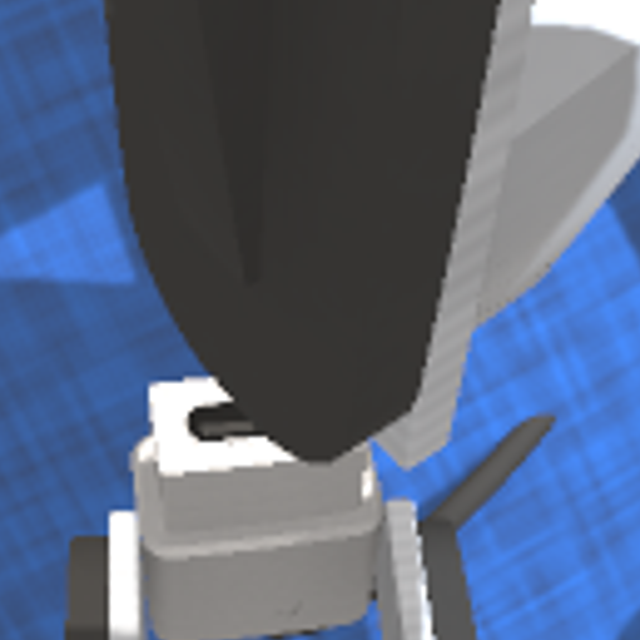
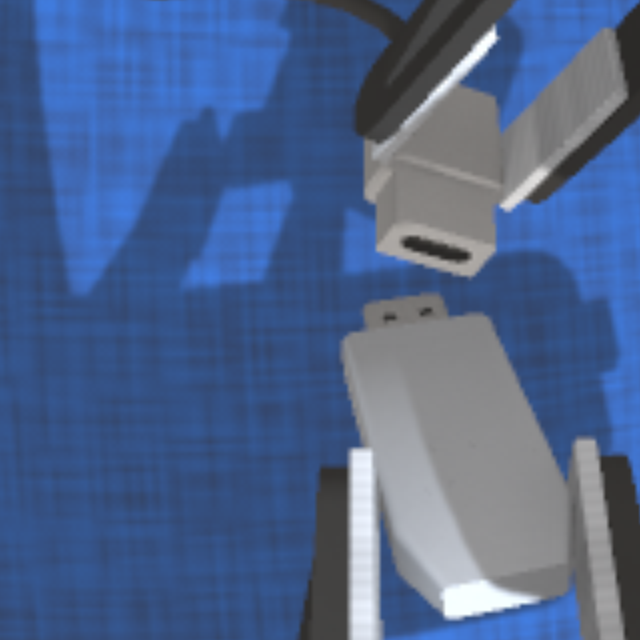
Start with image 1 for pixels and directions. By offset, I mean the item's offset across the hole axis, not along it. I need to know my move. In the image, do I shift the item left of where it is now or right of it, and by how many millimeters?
Left of it, 7 mm
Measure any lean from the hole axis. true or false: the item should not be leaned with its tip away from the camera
true
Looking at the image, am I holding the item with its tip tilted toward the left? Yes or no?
Yes
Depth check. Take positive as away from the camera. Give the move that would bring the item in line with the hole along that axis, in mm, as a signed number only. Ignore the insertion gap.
+2
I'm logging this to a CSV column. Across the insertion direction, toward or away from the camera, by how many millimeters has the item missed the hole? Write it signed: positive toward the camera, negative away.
2
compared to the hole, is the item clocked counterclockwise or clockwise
counterclockwise
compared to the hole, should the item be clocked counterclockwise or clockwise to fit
clockwise
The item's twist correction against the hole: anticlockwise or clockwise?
The twist correction is clockwise.
